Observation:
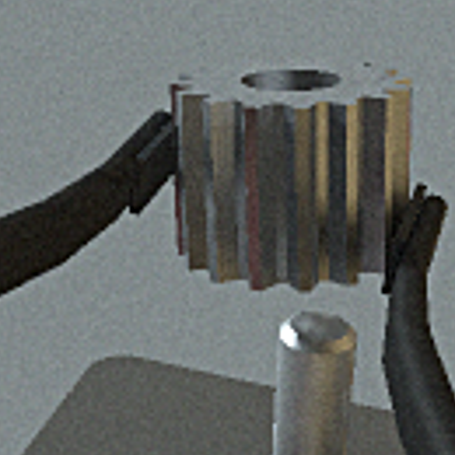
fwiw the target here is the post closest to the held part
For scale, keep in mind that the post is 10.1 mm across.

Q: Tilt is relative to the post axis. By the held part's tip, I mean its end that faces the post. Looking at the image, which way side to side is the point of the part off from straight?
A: Right
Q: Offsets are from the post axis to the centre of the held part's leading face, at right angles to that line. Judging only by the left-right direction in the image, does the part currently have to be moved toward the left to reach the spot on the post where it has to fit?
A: No
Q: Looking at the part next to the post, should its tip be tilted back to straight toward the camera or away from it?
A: Its tip should be tilted back away from the camera.
